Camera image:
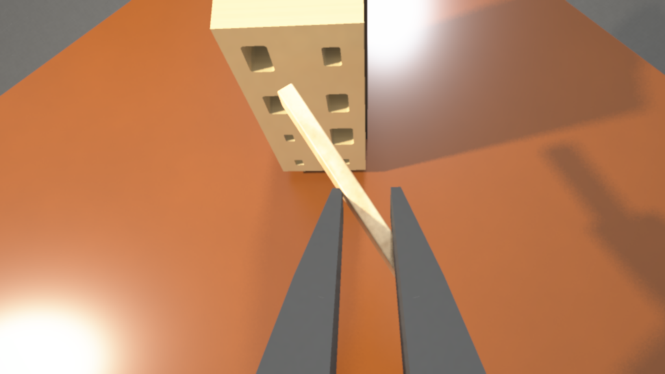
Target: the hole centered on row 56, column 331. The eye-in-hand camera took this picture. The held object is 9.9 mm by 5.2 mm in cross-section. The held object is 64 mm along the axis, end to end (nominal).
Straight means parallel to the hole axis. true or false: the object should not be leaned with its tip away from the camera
true
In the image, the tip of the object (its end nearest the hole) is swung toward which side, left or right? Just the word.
left
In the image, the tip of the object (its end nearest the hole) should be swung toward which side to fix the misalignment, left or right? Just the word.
right
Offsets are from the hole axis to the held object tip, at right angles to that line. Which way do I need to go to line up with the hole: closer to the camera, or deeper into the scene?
Closer to the camera.
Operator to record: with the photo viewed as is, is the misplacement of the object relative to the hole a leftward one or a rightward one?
Leftward
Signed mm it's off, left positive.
14 mm
